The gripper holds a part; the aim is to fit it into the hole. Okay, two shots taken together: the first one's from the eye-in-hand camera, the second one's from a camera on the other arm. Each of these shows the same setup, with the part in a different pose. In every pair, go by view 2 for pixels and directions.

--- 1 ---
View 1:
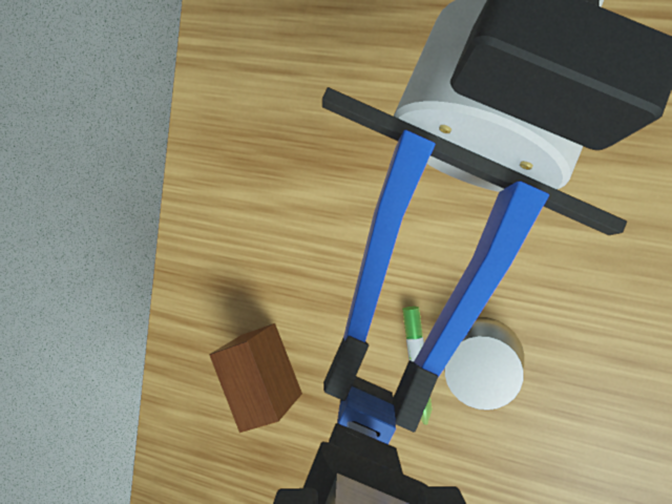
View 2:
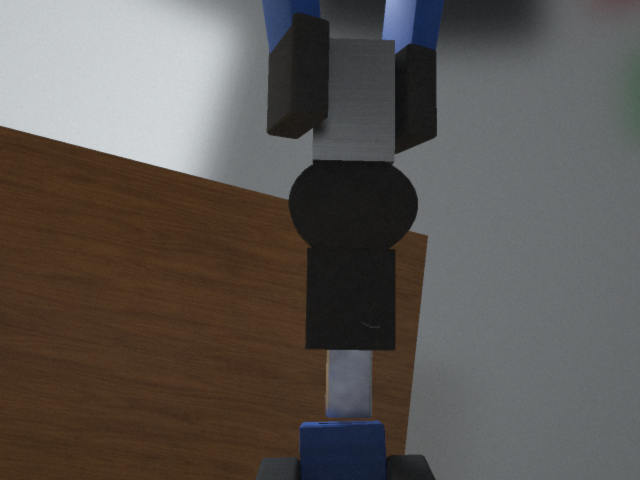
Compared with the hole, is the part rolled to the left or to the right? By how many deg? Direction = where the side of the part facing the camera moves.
2.3° right

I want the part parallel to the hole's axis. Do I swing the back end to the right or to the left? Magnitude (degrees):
2.8° left

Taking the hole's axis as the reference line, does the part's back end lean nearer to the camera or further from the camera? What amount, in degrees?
11.6° nearer

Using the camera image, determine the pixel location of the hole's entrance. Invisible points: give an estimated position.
[341, 423]

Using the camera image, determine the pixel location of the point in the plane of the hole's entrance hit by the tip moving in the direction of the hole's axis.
[348, 422]

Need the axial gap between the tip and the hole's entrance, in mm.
1.4

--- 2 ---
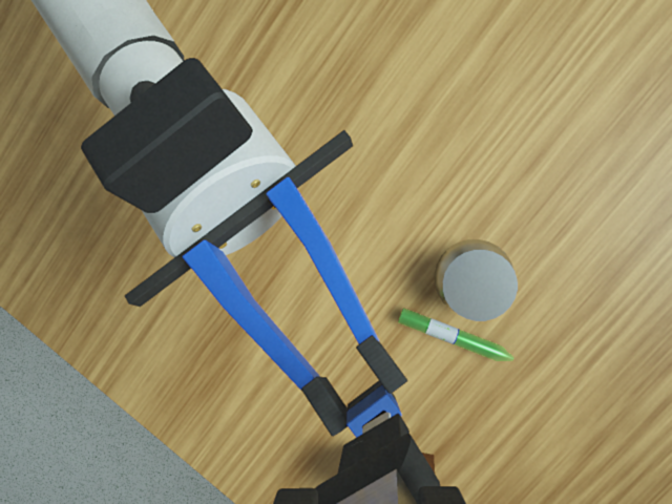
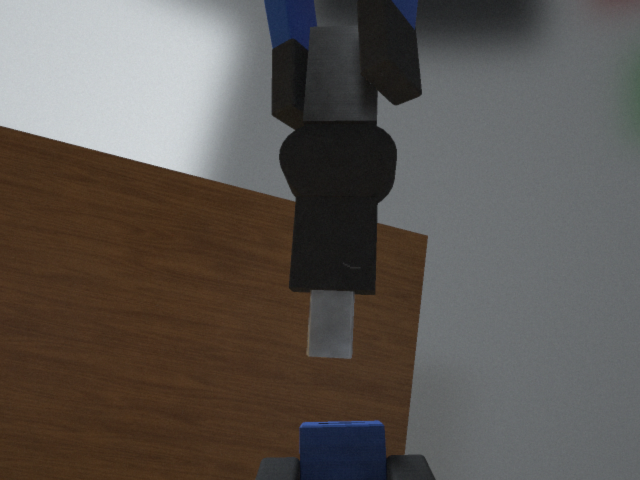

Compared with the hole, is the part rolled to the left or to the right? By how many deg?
5.1° left

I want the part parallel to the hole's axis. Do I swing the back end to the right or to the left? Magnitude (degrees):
4.6° left

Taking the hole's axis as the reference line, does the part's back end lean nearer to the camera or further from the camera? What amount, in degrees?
0.5° nearer

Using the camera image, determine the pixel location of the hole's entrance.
[341, 423]

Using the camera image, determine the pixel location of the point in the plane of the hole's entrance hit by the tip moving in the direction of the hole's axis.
[330, 424]

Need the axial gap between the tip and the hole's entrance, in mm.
15.2

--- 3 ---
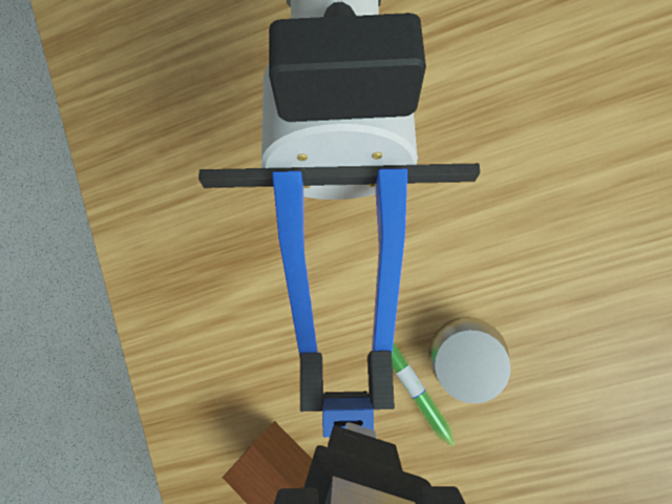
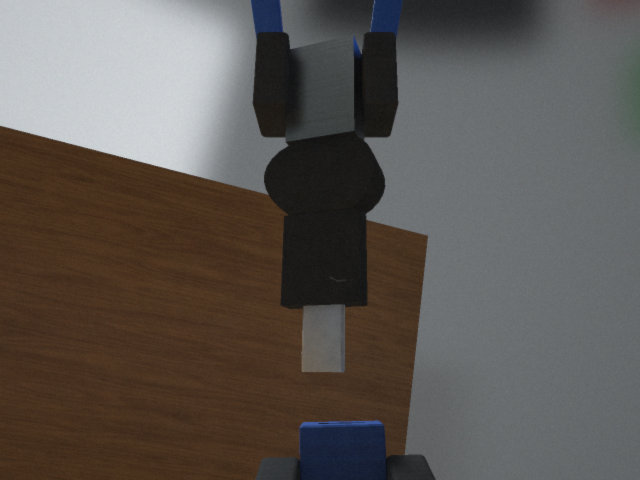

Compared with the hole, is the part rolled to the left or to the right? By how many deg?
18.3° left

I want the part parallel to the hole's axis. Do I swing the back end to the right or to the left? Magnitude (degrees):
2.0° left

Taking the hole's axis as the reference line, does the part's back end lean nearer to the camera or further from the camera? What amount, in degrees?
0.0°

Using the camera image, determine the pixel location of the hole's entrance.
[341, 423]

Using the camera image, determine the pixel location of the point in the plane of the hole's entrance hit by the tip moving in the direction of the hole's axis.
[324, 423]

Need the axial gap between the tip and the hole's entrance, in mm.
11.9

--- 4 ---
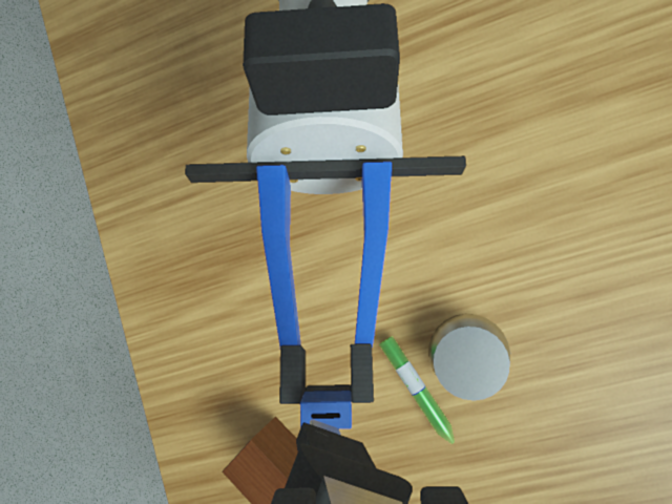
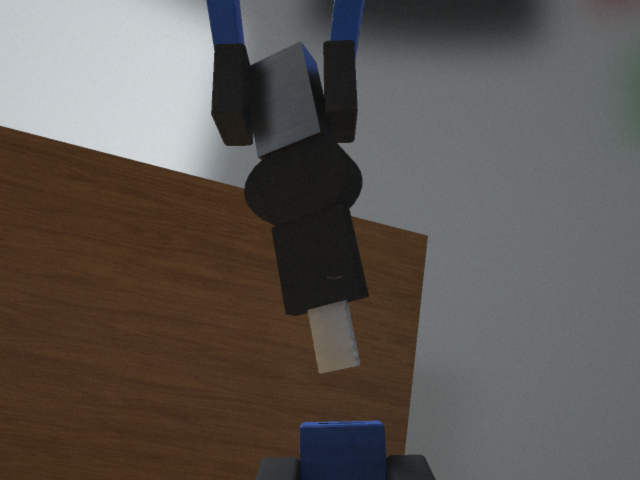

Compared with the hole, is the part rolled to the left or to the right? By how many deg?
22.7° left

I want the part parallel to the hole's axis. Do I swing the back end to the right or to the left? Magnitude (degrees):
9.5° right

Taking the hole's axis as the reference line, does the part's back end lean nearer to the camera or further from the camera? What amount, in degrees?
1.0° further

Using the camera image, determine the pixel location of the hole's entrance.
[341, 423]

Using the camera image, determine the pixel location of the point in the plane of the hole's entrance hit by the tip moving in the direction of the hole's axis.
[341, 423]

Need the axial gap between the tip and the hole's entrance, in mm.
12.4

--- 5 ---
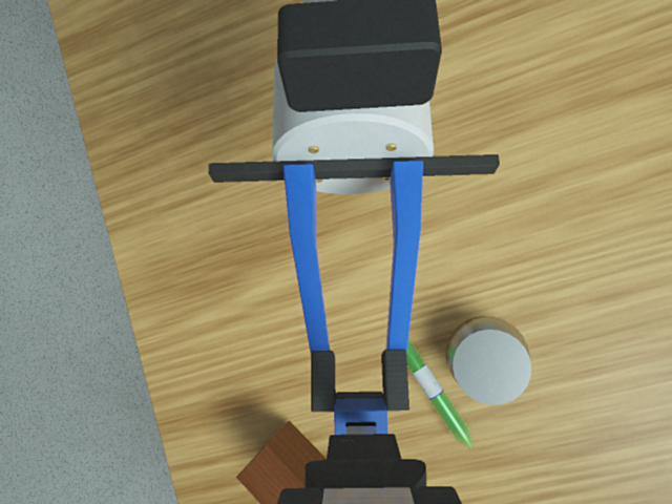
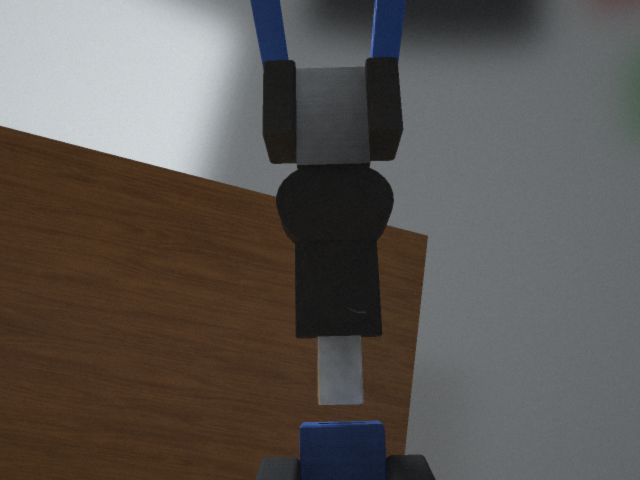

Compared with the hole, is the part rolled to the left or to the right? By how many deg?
0.0°

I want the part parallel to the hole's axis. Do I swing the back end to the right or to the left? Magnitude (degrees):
0.0°

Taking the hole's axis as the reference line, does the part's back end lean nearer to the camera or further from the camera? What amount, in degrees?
0.0°

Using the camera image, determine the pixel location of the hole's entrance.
[341, 423]

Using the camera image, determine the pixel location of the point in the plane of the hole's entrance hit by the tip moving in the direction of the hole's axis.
[341, 423]

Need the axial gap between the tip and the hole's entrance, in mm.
4.2

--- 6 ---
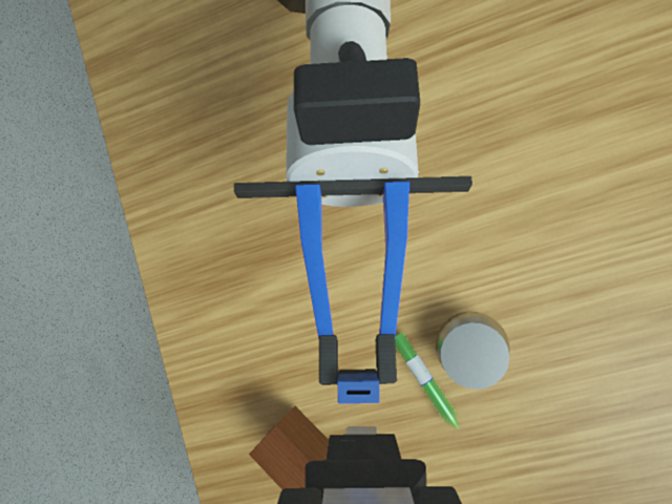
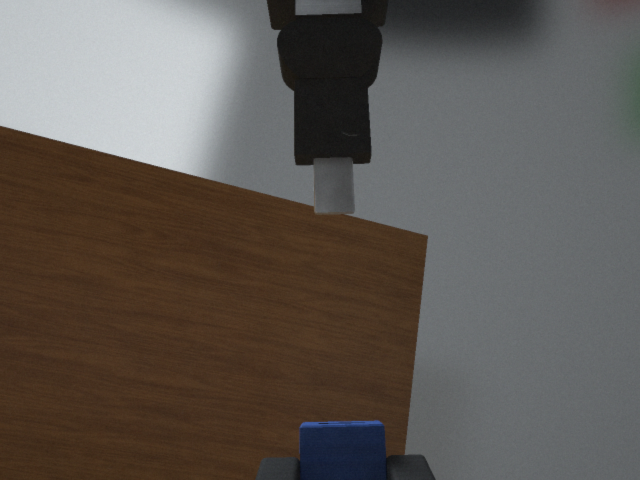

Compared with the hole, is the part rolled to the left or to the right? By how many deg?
0.0°

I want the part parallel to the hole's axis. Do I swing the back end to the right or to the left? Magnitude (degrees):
0.0°

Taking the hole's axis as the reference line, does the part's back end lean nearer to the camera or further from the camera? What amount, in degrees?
0.0°

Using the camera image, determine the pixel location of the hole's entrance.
[341, 423]

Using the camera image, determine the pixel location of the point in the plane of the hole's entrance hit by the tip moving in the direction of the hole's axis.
[341, 423]

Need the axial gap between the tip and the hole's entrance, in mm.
53.7
